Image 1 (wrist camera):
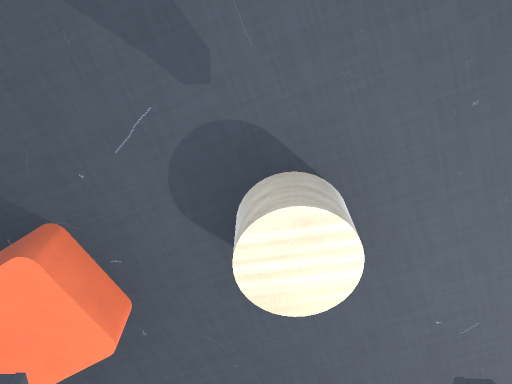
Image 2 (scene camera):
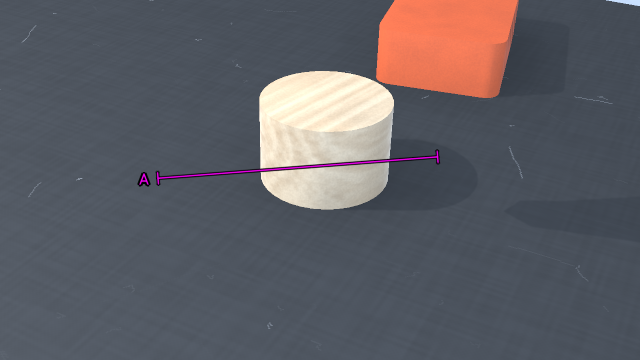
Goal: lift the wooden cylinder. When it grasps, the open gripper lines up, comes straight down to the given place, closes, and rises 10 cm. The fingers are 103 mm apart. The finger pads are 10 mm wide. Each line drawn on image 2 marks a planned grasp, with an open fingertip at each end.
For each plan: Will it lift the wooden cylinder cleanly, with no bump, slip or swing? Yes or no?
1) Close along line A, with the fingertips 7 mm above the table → Yes
